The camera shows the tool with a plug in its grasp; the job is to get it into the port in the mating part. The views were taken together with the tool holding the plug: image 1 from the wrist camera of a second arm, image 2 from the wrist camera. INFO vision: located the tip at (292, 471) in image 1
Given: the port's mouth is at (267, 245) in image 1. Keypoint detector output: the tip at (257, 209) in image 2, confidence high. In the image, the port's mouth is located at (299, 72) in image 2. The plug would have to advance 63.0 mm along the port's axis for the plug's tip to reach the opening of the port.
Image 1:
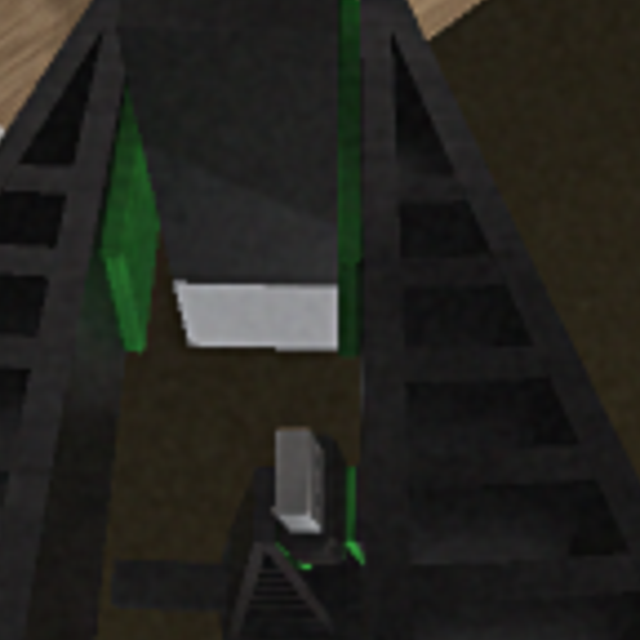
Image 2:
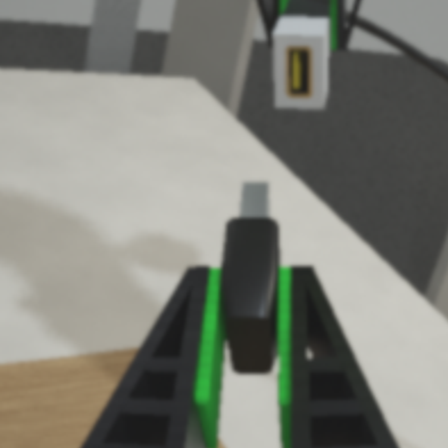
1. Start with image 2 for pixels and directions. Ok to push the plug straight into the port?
Not yet. Swing the plug's tail end 8.2° to the left, pivoting on its tip. Move the plug 2.3 mm away from the viewer. Then push it straight in.
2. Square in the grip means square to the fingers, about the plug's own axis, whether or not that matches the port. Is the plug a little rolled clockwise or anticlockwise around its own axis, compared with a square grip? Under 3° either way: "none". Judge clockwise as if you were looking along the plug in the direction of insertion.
none
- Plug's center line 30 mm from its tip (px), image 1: (325, 515)
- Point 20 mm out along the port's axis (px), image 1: (276, 331)
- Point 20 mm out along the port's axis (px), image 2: (288, 107)
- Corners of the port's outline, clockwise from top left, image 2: (288, 48), (308, 49), (308, 95), (289, 94)
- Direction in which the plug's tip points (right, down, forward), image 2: [-0.01, -0.51, 0.86]
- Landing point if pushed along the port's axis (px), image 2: (300, 63)
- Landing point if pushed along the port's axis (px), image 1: (270, 268)
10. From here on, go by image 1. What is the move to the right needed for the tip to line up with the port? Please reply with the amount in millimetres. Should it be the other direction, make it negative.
-0.1
